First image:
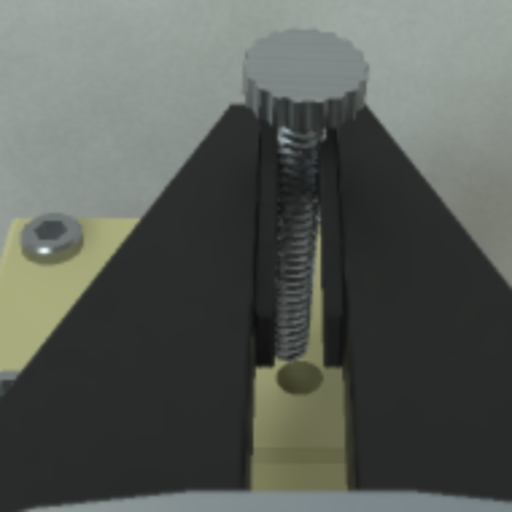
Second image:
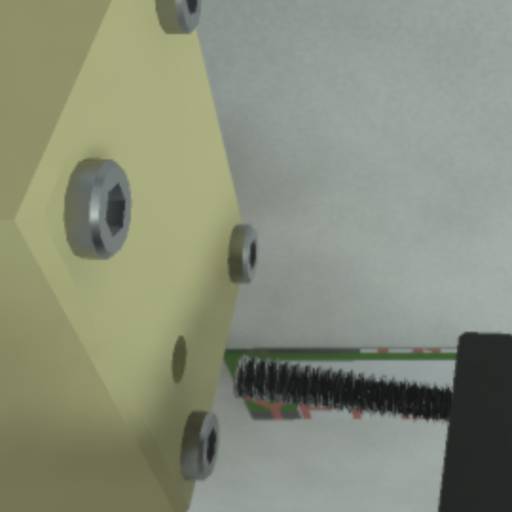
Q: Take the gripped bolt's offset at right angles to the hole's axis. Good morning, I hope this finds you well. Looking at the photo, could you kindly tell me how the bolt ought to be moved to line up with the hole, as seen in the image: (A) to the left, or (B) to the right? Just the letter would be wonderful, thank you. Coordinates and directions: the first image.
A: B
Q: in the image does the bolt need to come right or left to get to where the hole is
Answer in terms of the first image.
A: right
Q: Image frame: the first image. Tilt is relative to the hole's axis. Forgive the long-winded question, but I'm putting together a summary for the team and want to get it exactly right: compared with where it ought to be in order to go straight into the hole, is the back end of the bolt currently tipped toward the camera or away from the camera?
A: Toward
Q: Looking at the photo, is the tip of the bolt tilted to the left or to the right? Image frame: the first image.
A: To the left.
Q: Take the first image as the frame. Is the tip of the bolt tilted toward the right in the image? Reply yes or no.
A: no
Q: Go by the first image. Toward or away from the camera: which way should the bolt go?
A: Away from the camera
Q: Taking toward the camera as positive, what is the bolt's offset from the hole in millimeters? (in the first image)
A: 2 mm
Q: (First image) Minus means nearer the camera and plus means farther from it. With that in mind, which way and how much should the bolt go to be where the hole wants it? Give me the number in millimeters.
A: +2 mm
